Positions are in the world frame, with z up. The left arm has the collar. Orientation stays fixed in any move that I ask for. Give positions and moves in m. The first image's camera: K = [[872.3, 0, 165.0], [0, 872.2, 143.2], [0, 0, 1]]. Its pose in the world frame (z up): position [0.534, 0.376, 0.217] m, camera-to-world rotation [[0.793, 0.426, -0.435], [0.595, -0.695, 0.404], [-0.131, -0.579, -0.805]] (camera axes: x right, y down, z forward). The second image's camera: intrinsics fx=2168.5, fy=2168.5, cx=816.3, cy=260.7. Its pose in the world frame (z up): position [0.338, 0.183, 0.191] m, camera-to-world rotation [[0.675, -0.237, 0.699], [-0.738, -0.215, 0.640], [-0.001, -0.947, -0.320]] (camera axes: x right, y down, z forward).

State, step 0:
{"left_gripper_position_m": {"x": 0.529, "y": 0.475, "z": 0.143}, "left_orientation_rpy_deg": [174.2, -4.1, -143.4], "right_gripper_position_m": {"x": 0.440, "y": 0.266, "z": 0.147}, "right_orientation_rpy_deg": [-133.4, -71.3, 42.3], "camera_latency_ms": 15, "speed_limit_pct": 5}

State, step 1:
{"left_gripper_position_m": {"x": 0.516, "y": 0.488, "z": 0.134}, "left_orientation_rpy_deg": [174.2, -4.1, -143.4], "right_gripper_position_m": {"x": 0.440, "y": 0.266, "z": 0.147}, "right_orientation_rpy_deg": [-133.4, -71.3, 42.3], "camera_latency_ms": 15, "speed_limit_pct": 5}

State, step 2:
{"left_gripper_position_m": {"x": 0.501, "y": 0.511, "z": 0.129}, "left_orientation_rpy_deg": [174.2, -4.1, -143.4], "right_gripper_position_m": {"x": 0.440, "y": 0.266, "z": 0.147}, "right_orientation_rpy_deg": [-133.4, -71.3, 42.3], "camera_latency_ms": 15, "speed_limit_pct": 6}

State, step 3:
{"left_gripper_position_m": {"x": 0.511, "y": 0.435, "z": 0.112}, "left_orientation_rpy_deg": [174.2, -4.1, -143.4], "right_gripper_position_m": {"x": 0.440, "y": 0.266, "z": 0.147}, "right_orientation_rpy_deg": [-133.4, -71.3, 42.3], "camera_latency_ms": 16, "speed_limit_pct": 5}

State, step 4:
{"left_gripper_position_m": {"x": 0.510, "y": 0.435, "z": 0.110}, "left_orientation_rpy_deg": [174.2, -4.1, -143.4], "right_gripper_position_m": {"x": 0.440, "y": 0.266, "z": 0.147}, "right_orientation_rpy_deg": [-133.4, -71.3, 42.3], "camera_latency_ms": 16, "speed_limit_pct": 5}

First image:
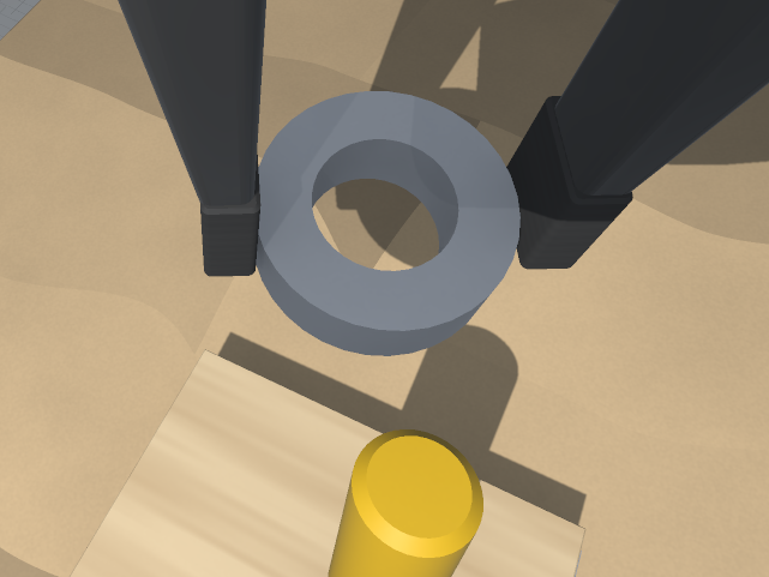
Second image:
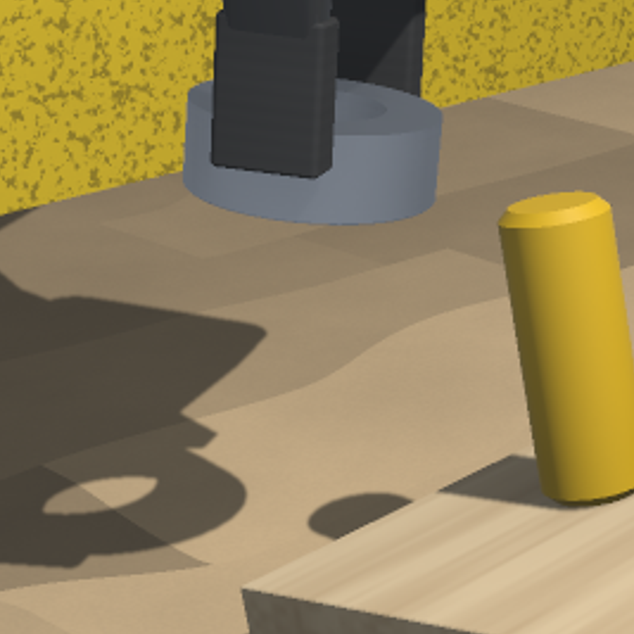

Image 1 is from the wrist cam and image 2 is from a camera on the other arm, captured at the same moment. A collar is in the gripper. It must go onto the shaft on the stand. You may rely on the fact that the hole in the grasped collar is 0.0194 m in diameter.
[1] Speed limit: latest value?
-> 5%
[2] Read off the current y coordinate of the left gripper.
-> 0.435
